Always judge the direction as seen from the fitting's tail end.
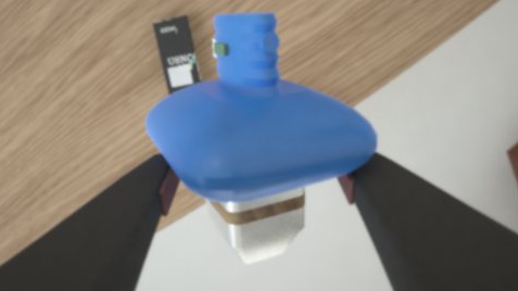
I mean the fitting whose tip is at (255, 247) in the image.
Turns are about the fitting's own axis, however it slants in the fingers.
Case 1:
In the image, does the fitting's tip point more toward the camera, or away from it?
Away
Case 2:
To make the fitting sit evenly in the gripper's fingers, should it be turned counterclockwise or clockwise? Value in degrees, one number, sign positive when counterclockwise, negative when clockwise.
-24
